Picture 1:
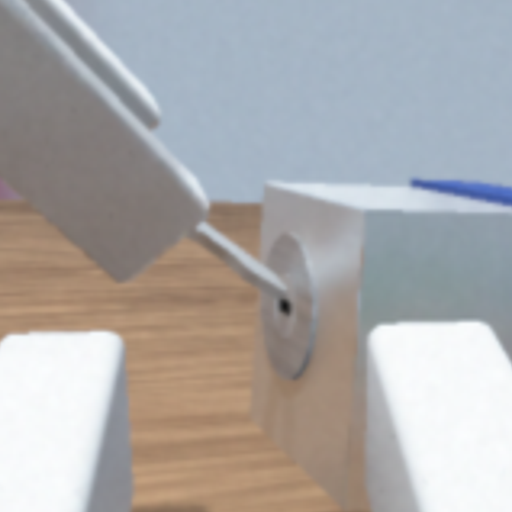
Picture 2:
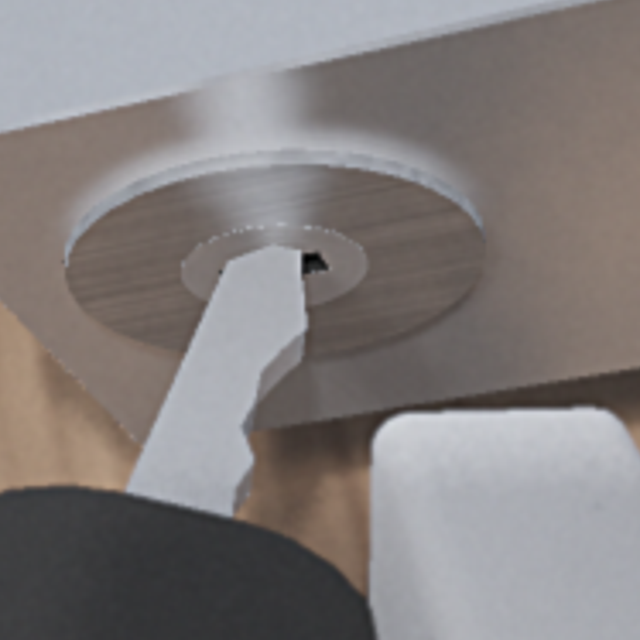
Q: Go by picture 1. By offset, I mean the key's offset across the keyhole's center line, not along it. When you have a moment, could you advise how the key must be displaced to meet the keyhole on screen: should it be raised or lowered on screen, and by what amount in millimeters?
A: Lowered, 2.2 mm
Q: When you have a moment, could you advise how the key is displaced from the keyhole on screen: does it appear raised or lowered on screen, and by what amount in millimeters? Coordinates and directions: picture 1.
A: Raised, 2.2 mm
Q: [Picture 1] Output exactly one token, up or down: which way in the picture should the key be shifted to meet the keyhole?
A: down
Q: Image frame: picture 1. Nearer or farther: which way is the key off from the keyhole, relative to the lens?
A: Nearer
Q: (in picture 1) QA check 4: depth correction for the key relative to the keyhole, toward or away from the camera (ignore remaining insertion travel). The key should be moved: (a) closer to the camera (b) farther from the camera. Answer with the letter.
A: b
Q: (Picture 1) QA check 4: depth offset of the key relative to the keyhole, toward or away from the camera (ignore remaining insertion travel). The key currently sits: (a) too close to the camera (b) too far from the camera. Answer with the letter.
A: a
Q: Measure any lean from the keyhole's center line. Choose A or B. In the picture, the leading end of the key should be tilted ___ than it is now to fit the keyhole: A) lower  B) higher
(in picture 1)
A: B
